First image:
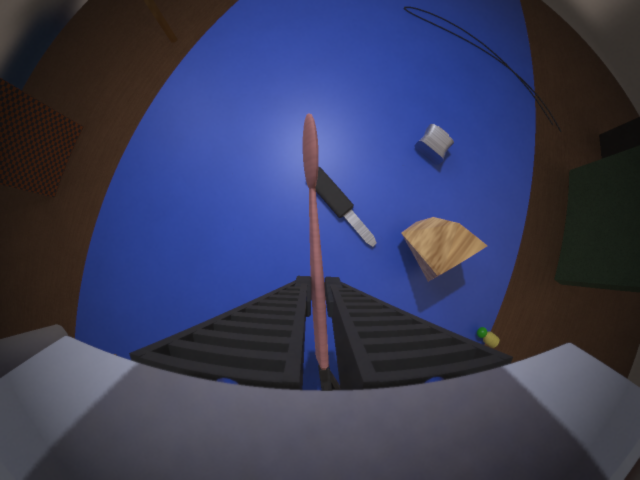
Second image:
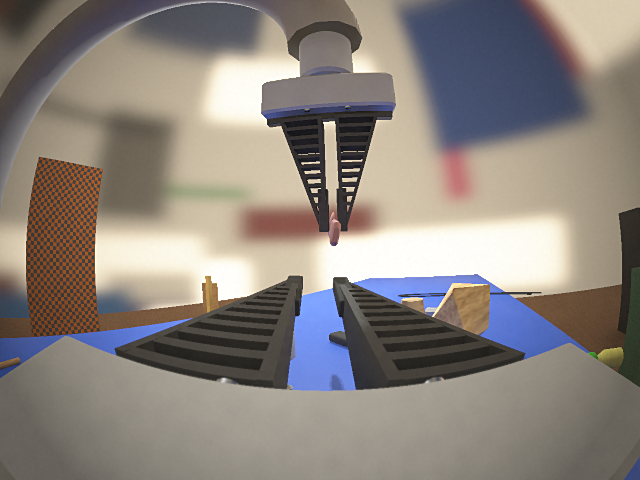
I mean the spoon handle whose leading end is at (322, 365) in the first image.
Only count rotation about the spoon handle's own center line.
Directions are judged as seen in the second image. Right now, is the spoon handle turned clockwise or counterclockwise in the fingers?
Clockwise
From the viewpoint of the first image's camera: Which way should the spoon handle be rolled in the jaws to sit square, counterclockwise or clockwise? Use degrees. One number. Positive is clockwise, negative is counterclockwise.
12
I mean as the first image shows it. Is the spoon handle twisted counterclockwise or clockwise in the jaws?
Counterclockwise
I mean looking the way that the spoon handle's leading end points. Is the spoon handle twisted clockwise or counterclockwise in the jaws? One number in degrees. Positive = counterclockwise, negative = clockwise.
12
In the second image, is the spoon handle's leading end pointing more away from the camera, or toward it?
Toward
